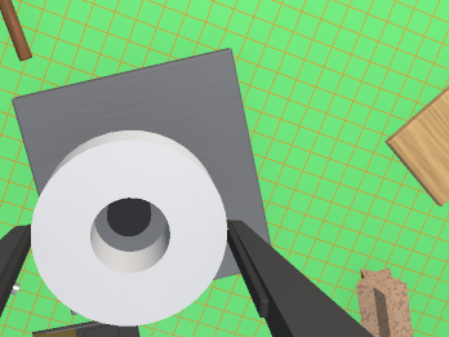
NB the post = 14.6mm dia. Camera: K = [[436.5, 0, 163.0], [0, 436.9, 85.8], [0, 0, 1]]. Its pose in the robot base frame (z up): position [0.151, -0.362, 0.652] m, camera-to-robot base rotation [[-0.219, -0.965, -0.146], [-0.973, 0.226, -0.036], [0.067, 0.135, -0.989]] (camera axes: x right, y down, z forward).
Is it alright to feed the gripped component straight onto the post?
Yes. It's lined up and straight, so guide it straight on.

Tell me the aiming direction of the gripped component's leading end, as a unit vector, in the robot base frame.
[0.00, 0.00, -1.00]

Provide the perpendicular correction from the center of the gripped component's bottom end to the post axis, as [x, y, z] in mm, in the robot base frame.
[0.2, 0.5, 0.0]

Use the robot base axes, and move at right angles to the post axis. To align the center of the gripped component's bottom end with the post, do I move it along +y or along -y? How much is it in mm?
+y, 0.5 mm
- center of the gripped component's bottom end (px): [130, 217]
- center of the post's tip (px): [129, 215]
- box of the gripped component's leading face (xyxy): [40, 130, 218, 299]
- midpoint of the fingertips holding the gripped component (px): [130, 227]
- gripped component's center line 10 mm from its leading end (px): [130, 231]
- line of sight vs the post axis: 24.2°
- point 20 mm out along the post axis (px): [128, 245]
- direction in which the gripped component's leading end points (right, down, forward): [-0.07, -0.14, 0.99]
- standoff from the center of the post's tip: 1.4 mm
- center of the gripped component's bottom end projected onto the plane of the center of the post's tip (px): [130, 215]
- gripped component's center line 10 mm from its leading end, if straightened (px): [130, 231]
